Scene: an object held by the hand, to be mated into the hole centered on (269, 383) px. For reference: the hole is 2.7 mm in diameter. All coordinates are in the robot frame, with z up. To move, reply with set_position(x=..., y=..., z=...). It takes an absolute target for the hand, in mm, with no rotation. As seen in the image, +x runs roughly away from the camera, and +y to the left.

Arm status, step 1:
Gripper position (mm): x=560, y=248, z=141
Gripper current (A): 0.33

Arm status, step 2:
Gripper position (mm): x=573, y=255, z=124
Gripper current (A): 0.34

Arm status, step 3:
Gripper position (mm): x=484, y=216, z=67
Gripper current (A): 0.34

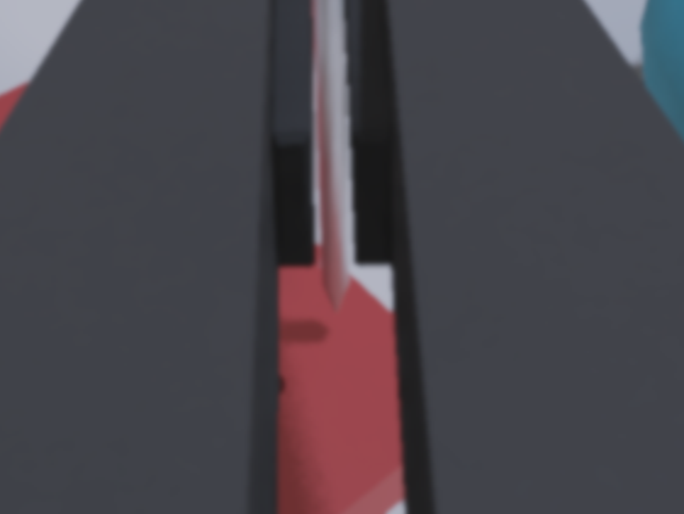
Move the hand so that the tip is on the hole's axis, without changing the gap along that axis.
set_position(x=477, y=221, z=67)
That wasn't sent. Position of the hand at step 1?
x=560, y=248, z=141
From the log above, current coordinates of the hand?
x=484, y=216, z=67
